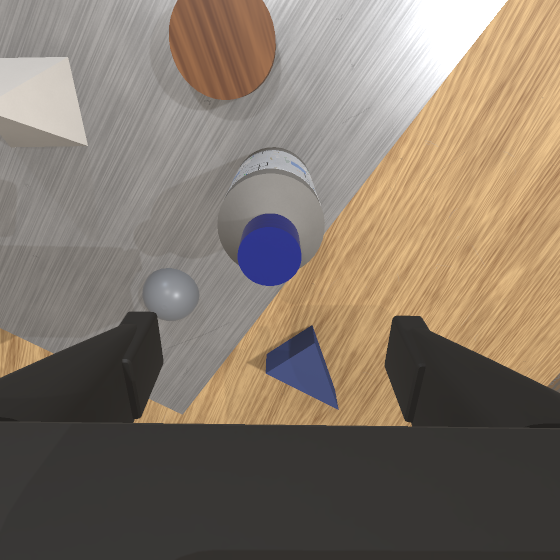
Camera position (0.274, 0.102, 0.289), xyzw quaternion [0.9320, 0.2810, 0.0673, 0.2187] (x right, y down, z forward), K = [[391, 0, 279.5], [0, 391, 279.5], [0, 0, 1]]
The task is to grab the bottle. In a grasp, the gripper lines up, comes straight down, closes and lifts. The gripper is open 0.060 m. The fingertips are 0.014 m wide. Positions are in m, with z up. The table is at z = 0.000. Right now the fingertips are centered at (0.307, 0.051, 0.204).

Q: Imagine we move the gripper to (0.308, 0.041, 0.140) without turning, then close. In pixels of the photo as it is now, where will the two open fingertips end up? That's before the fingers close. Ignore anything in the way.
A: (195, 269) and (337, 272)

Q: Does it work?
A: No

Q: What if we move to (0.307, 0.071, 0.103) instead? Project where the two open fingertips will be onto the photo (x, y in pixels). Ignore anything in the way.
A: (237, 185) and (362, 188)

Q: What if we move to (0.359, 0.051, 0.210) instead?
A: (324, 437) and (535, 440)

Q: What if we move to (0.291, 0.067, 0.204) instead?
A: (130, 263) and (380, 268)

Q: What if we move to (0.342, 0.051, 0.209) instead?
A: (273, 408) and (490, 411)

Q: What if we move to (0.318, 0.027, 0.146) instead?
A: (196, 310) and (337, 313)

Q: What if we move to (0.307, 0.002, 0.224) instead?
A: (58, 512) and (284, 514)

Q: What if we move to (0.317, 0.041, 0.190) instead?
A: (188, 349) and (381, 352)

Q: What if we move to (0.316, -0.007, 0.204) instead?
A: (108, 474) and (292, 476)
